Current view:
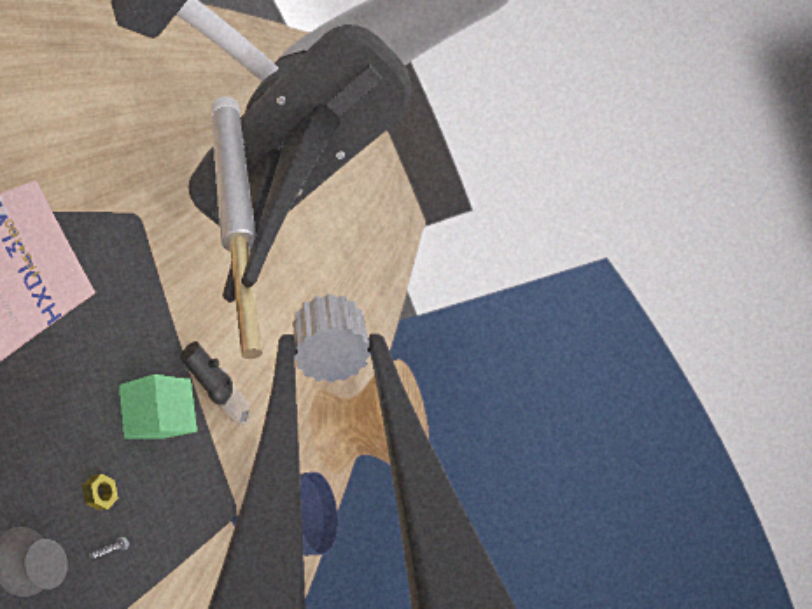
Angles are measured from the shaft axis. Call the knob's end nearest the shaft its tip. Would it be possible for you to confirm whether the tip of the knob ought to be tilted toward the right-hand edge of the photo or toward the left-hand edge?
It ought to be tilted toward the left-hand edge.
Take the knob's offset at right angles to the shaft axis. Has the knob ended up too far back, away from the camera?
No
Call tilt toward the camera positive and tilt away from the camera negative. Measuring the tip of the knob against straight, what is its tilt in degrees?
-18°
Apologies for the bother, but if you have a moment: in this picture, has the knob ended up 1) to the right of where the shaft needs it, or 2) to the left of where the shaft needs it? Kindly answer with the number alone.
1
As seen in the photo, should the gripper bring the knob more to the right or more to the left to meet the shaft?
It should bring it more to the left.
